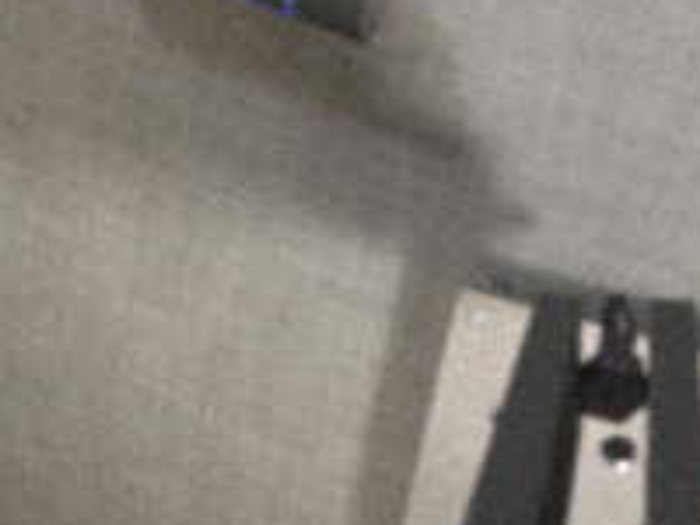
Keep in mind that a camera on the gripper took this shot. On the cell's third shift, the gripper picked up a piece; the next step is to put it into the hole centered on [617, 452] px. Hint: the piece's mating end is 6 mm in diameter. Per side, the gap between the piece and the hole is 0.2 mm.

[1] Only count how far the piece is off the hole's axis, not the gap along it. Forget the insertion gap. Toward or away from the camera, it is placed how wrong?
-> Too much toward the camera
